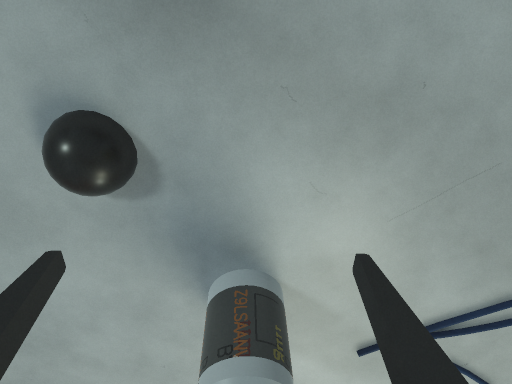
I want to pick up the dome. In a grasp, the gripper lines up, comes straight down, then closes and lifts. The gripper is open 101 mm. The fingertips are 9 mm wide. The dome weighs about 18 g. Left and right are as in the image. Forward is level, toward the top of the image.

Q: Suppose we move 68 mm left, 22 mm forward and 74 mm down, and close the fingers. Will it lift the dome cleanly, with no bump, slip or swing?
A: No.

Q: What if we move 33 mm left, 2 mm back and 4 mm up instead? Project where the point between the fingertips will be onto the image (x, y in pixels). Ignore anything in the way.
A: (114, 274)

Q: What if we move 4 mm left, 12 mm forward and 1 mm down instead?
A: (196, 229)

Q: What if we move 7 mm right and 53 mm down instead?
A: (235, 184)

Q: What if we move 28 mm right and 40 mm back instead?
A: (286, 333)
